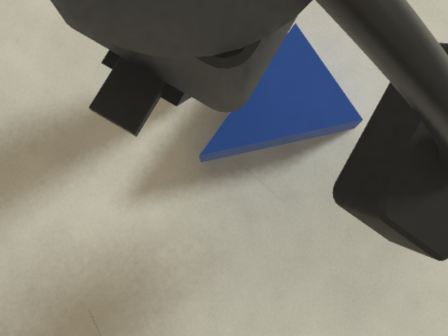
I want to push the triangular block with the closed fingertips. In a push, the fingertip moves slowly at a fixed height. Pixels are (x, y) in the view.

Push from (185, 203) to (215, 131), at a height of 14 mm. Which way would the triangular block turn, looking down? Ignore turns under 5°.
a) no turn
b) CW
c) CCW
b
